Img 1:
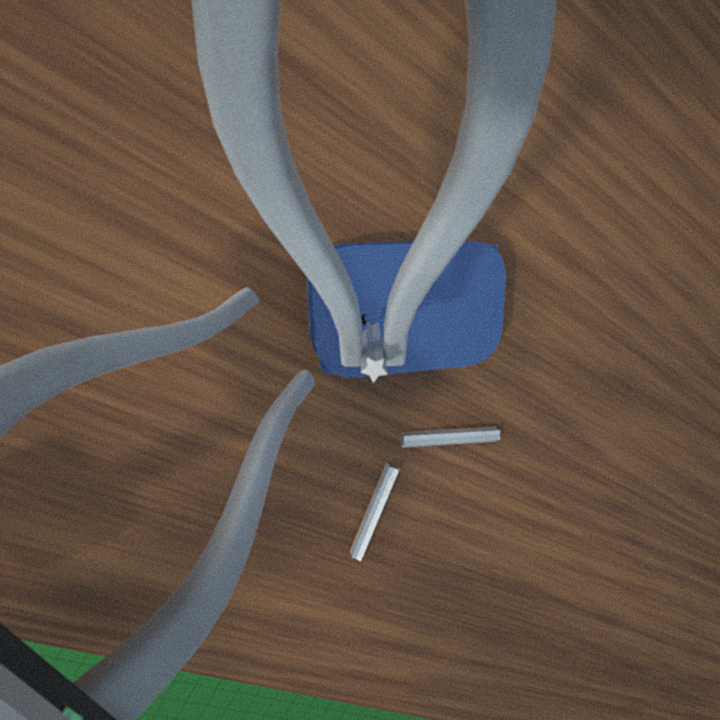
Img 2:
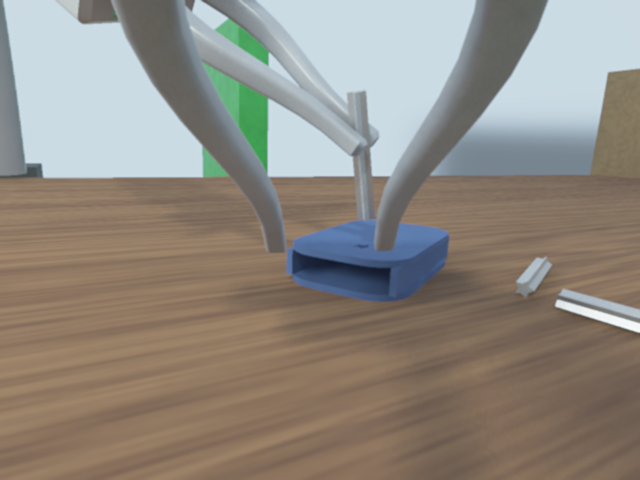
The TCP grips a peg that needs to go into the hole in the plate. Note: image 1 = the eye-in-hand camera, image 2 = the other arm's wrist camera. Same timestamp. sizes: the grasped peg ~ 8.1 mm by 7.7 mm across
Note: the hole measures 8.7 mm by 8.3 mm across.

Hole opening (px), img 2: [362, 246]
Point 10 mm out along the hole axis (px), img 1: [366, 326]
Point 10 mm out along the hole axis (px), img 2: [363, 224]
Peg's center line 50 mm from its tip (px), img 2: [358, 104]
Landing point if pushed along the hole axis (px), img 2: [365, 245]
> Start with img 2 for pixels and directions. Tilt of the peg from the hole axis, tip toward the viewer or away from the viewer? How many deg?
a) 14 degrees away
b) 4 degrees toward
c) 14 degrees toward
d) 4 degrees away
a
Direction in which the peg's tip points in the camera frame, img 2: [0.12, 0.90, 0.43]
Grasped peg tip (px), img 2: [367, 217]
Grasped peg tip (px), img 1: [371, 330]
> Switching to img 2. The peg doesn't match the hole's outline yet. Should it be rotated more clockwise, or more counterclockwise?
It should be rotated more counterclockwise.
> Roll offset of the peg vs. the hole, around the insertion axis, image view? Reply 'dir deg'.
cw 5
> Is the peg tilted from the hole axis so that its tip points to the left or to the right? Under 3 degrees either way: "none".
Right
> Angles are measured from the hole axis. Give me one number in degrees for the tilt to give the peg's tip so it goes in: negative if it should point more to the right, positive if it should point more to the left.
+7°
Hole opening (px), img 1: [360, 321]
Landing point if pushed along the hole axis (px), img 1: [363, 323]
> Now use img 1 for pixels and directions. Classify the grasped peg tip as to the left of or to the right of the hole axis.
Right
